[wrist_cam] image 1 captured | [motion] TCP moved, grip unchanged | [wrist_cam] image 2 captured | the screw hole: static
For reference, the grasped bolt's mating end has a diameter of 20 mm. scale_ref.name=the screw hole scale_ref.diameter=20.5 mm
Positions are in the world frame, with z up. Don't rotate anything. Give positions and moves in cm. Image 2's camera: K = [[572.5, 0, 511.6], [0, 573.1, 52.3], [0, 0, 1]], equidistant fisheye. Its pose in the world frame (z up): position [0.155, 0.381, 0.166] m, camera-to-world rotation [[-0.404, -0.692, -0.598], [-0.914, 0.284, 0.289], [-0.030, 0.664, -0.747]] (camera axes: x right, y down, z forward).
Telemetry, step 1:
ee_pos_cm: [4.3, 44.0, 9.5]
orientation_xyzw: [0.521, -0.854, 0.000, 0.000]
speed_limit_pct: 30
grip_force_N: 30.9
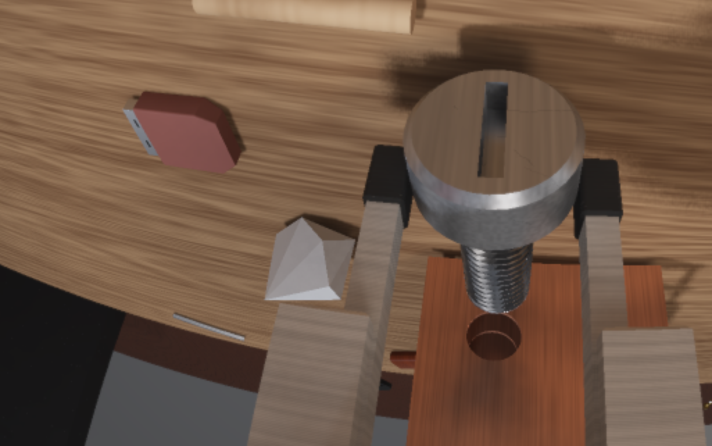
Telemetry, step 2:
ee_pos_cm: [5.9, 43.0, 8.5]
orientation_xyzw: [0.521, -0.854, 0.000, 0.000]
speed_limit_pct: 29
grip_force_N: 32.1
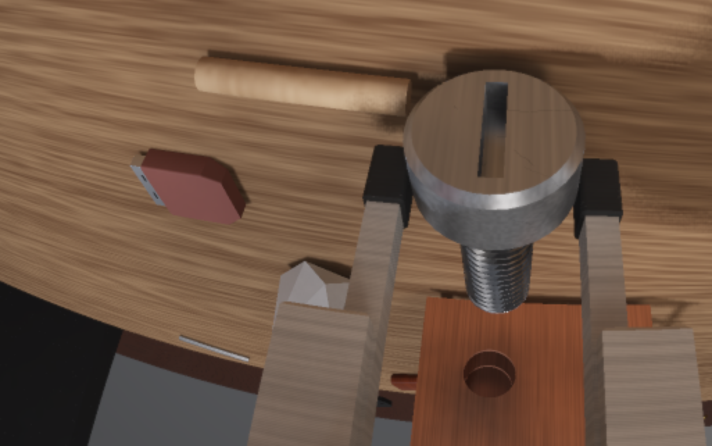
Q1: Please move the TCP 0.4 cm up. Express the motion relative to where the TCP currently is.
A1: [0.0, 0.0, 0.4]
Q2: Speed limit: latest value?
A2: 29%
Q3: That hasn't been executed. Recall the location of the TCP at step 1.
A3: [4.3, 44.0, 9.5]
